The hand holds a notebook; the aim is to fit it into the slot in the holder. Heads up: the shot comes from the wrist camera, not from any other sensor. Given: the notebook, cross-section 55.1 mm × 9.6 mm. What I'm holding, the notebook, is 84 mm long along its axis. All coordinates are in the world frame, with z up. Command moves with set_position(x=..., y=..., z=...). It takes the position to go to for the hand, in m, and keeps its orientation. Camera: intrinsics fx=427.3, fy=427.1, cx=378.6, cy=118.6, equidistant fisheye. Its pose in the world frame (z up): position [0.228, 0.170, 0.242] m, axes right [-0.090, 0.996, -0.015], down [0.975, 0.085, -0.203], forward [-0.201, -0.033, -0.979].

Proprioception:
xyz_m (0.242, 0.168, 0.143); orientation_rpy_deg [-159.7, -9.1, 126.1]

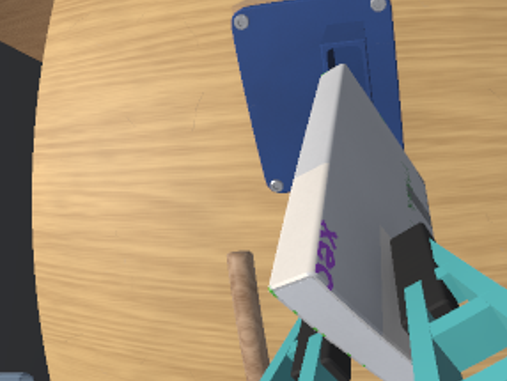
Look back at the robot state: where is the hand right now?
(0.242, 0.168, 0.143)

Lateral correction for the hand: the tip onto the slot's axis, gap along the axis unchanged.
set_position(x=0.244, y=0.160, z=0.143)
